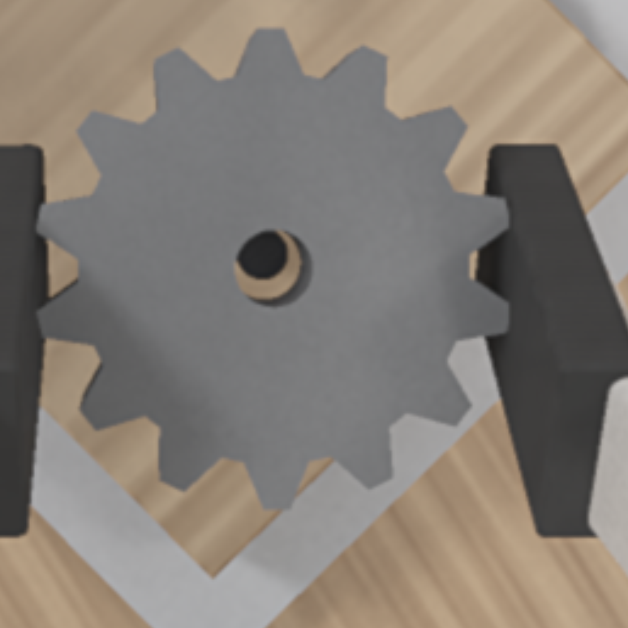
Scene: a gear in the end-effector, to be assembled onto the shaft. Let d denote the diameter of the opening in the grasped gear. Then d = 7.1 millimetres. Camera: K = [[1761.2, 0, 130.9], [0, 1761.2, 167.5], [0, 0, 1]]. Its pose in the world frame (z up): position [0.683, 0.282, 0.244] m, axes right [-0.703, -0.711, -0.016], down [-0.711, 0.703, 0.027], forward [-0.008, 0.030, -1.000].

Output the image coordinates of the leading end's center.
(263, 262)
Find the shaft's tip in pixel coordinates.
(262, 254)
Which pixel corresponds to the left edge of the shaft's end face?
(236, 254)
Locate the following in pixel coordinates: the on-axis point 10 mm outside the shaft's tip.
(268, 262)
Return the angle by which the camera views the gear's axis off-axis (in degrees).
5.1°
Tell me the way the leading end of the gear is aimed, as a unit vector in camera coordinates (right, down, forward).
[0.00, 0.01, 1.00]
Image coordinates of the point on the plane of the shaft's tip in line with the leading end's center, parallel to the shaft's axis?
(262, 260)
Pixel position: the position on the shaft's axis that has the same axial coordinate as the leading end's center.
(263, 255)
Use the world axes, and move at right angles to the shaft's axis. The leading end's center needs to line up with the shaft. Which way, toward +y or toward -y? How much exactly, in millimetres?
-y, 0.5 mm
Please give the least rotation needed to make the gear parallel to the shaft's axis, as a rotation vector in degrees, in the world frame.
[-2, -1, 0]
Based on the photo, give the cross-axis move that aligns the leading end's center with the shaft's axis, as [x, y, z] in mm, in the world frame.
[0.5, -0.5, 0.0]
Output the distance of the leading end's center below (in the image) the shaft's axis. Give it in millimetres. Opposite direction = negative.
0.6
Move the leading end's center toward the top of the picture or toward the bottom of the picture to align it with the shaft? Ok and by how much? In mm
up, 0.6 mm
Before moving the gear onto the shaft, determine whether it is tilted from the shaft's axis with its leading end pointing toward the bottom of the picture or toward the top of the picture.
down
